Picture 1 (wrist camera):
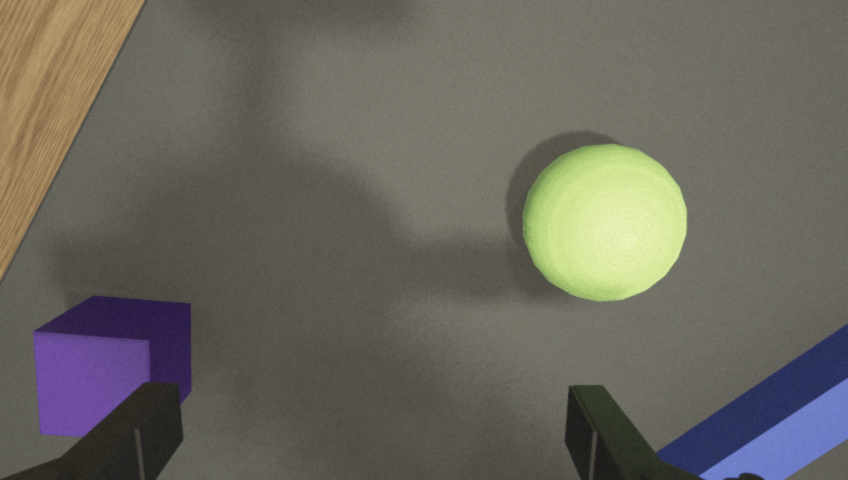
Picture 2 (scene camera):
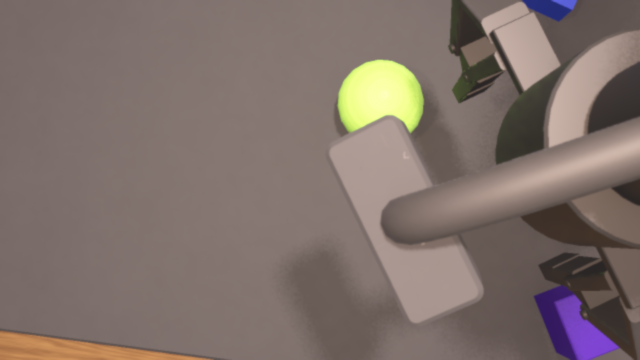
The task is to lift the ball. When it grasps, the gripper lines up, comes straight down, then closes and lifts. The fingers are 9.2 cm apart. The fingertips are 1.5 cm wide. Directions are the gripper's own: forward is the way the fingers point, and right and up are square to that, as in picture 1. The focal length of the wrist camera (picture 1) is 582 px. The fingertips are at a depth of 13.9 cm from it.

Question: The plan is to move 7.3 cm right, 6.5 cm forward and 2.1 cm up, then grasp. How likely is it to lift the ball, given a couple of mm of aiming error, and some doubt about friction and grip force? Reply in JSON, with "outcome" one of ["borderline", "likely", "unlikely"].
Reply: {"outcome": "likely"}

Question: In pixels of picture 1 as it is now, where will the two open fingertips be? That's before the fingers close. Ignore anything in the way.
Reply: [467, 257] and [737, 259]

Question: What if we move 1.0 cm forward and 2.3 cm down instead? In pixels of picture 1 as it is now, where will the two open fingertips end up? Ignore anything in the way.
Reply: [204, 469] and [550, 471]

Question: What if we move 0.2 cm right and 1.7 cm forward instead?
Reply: [212, 378] and [556, 380]
